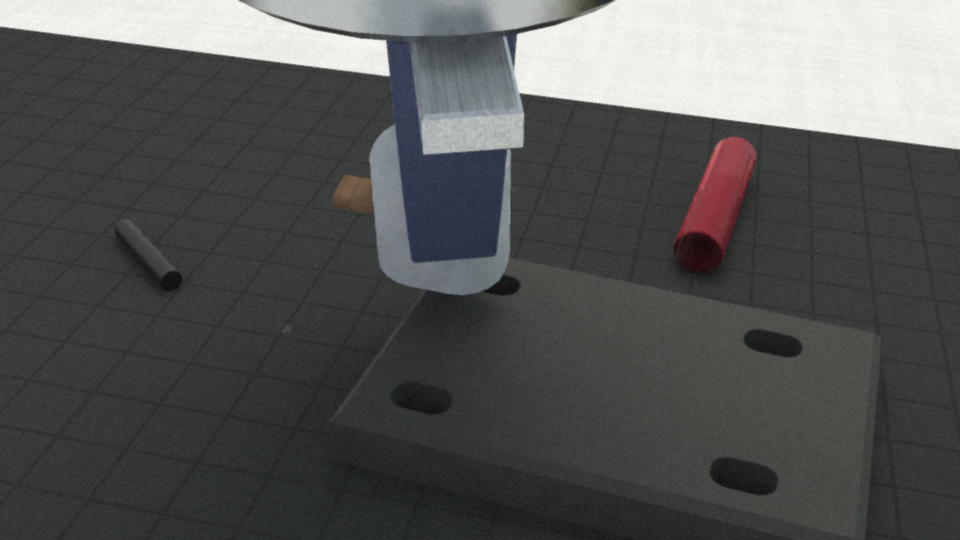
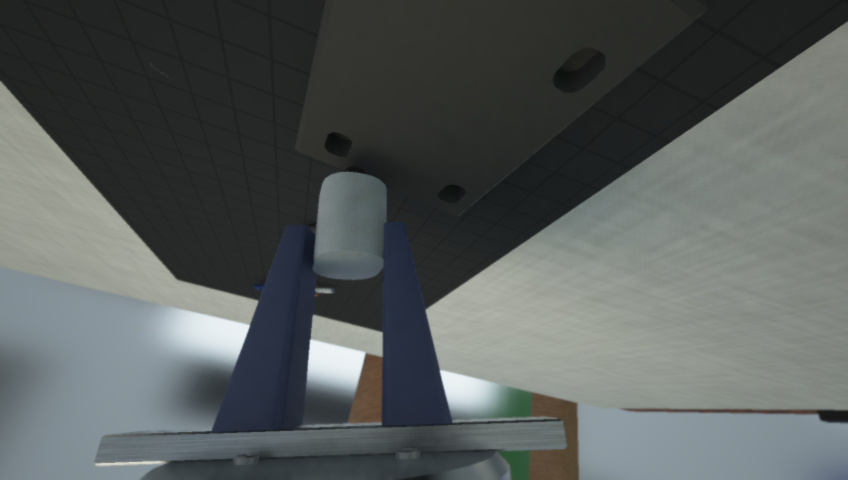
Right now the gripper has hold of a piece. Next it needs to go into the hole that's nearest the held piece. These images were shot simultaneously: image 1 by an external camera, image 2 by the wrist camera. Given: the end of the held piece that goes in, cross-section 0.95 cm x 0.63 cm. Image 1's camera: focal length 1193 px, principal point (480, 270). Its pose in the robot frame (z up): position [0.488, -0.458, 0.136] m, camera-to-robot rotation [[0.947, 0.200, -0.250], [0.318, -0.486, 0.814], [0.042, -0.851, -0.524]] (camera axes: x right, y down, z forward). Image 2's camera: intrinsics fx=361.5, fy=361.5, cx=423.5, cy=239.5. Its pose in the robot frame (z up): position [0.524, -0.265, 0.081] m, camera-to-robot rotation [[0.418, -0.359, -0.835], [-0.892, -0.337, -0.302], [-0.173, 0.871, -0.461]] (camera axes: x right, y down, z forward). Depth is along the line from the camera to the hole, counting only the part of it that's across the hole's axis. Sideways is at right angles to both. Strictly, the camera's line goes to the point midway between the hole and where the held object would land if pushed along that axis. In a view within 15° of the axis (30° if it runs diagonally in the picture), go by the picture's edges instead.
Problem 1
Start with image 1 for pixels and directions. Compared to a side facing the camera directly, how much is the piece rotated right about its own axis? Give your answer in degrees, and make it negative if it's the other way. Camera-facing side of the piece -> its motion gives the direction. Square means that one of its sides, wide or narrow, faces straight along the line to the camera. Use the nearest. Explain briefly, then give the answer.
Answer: Across its leading end, its midline runs from (422, 278) to (467, 287)
Square to the camera, that would run from (421, 284) to (468, 282)
So it's rolled about 18° left
Answer: -18
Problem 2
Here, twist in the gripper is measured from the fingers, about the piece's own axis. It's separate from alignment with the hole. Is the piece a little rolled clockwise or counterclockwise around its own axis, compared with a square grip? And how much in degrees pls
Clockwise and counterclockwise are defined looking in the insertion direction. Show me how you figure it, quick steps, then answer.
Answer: Across its leading end, its midline runs from (422, 278) to (467, 287)
Square in the fingers, that would run from (421, 285) to (468, 281)
So it's rolled about 22° clockwise
Answer: 22 deg clockwise
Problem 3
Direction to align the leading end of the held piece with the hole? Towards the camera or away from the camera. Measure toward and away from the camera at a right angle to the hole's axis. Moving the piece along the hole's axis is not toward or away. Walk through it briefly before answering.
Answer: Image 1: leading end at (445, 283), hole at (493, 282)
Image 2: leading end at (353, 174), hole at (338, 145)
Let g be the gap along the axis, d the offset away from image 1's camera, and s the offset to the right in image 1
s ≈ -9.4 mm
In image 1 it looks -0.6 mm out along the axis: 0.85 g + 0.53 d + 0.01 s = -0.6
In image 2 it looks 7.6 mm across the axis (right is positive): -0.95 d - 0.3 s = 7.6
Solving: g = 2.5 mm, d = -5.0 mm
Answer: Away
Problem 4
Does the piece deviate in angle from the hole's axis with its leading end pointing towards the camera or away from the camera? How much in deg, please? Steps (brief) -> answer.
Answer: Leading end at (445, 283)
10 mm back along its center line: (443, 245)
If it were straight, that would be at (446, 238)
The difference has a component of 5.7 px towards the camera
At about 2.68 px/mm, that's 5.7 / 2.68 = 2.1 mm
Its rear end leans asin(2.1 / 10) = 12° that way, so its leading end points away from the camera
Answer: 12 deg away
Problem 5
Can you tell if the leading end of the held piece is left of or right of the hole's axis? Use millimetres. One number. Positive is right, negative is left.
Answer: -9.4
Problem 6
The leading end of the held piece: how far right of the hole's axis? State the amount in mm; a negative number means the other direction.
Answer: -9.4
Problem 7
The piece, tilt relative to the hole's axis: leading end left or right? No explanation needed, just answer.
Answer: Right
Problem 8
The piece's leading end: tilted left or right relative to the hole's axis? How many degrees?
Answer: 3 deg right
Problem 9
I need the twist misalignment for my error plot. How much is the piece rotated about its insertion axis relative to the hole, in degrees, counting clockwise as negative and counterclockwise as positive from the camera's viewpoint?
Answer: 3°
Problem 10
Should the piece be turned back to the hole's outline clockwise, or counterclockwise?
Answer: clockwise
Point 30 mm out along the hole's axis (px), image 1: (500, 146)
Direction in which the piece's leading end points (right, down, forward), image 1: [0.01, 0.72, 0.69]
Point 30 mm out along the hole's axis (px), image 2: (306, 230)
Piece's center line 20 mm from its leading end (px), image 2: (350, 230)
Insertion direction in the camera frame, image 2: [0.17, -0.87, 0.46]
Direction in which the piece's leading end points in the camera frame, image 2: [-0.03, -0.91, 0.40]
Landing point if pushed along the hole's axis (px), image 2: (355, 168)
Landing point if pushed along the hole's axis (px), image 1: (444, 294)
